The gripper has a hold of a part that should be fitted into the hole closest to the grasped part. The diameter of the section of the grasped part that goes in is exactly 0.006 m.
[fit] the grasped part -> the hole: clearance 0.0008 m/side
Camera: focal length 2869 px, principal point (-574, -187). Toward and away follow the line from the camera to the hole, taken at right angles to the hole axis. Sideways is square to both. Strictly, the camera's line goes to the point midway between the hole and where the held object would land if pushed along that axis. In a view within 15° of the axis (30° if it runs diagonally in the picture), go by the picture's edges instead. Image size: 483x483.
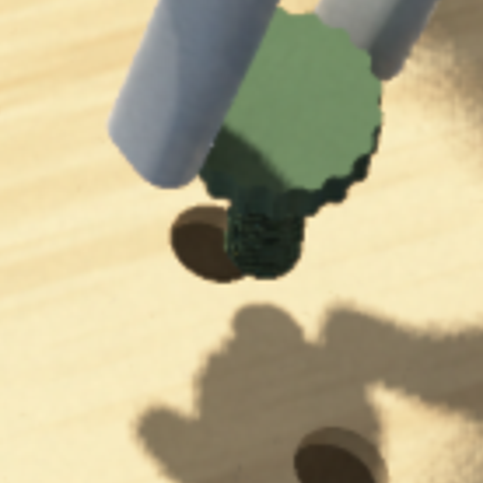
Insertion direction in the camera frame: [-0.04, 0.62, 0.78]
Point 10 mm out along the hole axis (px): (245, 182)
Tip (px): (263, 246)
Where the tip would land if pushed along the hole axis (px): (227, 315)
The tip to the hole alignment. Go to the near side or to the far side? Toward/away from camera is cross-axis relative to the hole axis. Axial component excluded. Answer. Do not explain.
Far side
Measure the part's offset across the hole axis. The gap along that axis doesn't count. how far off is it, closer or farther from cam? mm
closer, 5.8 mm
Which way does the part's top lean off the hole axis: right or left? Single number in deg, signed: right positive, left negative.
-7.7
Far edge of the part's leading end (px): (278, 216)
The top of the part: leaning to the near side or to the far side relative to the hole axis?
Near side
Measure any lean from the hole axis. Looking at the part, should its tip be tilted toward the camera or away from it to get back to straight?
toward
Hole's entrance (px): (214, 243)
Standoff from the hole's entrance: 11.4 mm
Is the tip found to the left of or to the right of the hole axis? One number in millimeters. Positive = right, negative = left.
3.5
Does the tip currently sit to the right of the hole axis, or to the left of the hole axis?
Right
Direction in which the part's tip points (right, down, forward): [0.21, 0.48, 0.85]
